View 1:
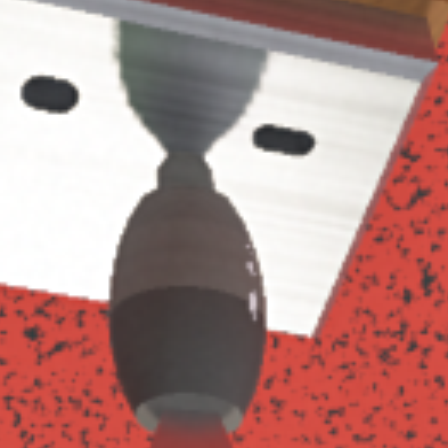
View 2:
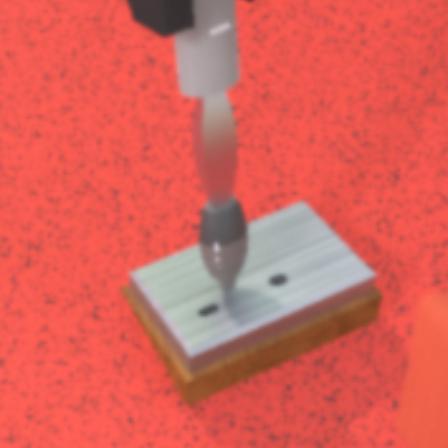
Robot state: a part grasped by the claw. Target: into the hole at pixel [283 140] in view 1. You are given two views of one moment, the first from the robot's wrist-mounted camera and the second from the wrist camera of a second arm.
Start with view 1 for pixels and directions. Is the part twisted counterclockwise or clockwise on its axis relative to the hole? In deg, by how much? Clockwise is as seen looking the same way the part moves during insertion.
6° counterclockwise
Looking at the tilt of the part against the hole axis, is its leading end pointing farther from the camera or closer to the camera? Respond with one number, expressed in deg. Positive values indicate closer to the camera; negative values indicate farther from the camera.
+11
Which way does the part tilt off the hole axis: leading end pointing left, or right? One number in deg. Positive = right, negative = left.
+4
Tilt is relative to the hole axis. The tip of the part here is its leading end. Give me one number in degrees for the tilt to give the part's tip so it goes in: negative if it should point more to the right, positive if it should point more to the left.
+4°
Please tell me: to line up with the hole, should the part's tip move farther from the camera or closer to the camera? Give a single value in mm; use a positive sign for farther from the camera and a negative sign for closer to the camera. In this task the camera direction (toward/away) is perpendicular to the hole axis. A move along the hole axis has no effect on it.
0
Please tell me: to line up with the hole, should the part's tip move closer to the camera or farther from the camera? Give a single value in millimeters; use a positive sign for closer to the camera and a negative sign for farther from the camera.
0
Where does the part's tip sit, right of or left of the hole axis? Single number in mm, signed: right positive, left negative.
-9
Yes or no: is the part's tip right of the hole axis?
No
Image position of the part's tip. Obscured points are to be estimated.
[185, 157]
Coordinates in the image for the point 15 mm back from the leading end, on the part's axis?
[187, 289]
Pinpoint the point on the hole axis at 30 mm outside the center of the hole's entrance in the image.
[318, 370]
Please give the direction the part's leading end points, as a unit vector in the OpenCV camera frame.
[0.00, -0.83, 0.56]
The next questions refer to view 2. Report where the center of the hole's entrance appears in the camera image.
[208, 310]
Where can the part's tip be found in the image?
[228, 289]
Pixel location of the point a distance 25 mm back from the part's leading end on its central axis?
[221, 212]
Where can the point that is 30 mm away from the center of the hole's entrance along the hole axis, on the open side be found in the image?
[213, 230]
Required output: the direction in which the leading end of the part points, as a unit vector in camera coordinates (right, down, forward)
[0.20, 0.76, 0.62]
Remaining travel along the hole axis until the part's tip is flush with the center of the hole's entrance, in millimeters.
0 mm
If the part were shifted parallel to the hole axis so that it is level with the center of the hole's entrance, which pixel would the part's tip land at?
[228, 289]
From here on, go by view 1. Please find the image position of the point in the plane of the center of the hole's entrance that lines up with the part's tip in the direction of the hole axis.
[184, 155]
